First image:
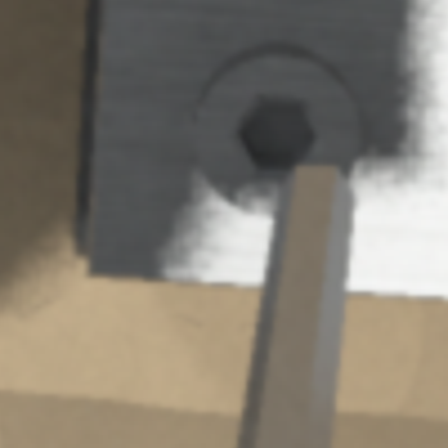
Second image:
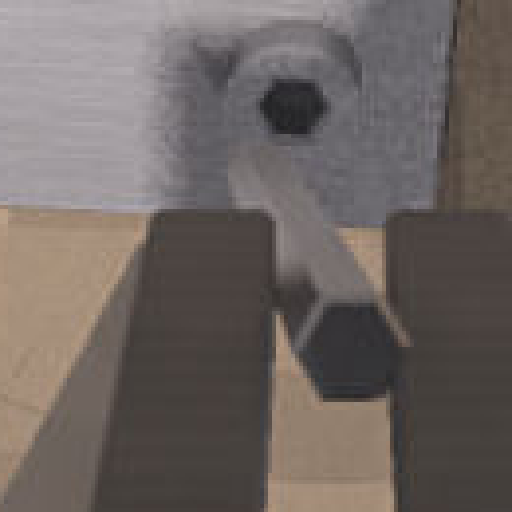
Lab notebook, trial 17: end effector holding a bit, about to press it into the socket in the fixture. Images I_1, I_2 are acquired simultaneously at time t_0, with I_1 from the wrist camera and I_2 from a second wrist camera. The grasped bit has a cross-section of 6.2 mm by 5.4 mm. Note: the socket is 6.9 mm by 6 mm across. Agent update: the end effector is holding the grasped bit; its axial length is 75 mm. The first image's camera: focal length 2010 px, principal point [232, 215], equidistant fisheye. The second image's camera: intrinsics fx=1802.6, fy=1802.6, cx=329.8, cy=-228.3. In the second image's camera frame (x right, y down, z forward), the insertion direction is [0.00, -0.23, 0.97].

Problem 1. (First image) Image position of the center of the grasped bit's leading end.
[317, 192]
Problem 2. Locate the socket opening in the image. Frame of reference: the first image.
[277, 138]
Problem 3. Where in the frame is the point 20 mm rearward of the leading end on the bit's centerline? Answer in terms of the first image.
[297, 343]
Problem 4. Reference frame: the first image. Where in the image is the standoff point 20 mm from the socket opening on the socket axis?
[283, 190]
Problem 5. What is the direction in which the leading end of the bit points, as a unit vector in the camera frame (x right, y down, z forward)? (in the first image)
[0.10, -0.54, 0.84]
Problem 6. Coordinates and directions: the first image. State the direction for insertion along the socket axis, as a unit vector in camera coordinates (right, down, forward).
[0.00, -0.24, 0.97]
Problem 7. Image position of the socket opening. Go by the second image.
[292, 110]
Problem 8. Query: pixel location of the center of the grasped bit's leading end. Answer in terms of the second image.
[259, 172]
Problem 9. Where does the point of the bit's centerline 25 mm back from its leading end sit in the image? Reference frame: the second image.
[279, 210]
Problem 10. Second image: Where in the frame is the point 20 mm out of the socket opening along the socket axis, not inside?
[287, 202]
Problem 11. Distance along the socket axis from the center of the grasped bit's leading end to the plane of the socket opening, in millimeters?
16.1 mm
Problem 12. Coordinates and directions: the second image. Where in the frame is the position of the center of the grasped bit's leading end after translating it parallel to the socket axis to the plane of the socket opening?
[265, 100]
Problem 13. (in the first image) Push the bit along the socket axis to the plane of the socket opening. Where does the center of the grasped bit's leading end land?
[309, 150]
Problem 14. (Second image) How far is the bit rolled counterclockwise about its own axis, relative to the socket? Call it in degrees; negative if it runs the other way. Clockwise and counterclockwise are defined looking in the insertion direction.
4
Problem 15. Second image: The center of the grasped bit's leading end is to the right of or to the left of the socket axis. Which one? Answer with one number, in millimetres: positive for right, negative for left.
-2.8
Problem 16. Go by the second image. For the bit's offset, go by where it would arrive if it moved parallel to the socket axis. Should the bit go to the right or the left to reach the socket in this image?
The right
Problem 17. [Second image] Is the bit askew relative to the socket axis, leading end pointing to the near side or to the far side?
far side
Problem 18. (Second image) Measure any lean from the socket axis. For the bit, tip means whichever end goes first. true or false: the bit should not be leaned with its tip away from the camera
true
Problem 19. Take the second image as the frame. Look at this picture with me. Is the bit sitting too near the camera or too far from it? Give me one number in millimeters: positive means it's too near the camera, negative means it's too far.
+0.9 mm
